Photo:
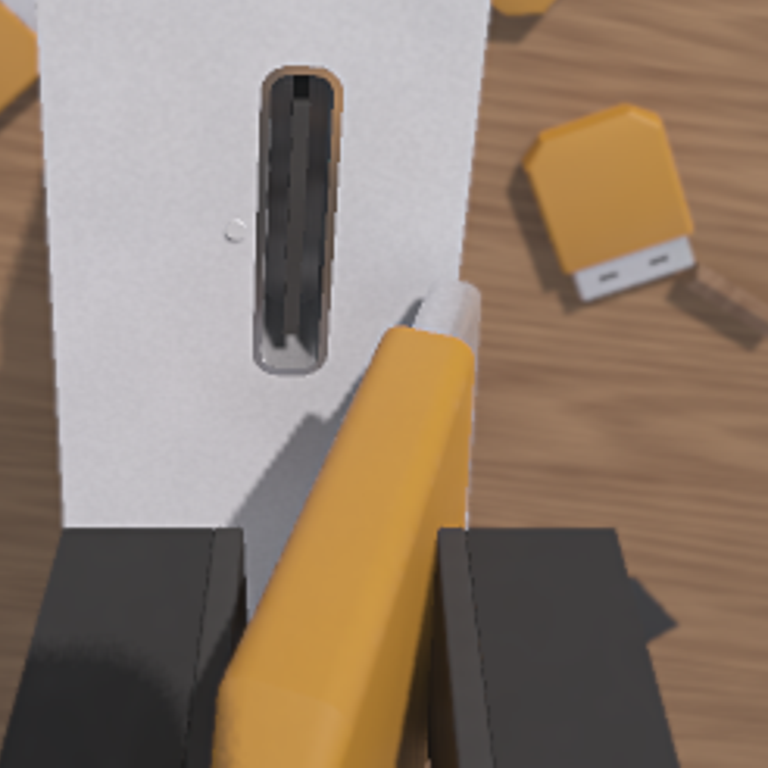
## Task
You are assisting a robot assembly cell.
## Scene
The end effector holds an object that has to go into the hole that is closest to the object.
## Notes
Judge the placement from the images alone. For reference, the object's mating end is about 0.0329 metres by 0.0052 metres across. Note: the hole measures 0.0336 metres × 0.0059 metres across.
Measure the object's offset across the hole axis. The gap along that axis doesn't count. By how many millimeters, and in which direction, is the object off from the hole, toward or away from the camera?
22 mm away from the camera

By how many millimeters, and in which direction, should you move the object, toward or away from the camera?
22 mm toward the camera

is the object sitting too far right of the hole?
yes

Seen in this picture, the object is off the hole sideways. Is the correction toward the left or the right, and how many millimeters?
Toward the left, 14 mm

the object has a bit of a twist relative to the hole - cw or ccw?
ccw

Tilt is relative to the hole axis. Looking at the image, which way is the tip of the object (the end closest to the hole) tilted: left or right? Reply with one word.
right

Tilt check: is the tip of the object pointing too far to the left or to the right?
right

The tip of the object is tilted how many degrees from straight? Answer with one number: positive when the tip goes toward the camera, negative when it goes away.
-3°

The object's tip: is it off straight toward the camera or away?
Away, by 3°.

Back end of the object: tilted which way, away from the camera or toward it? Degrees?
Toward the camera, 3°
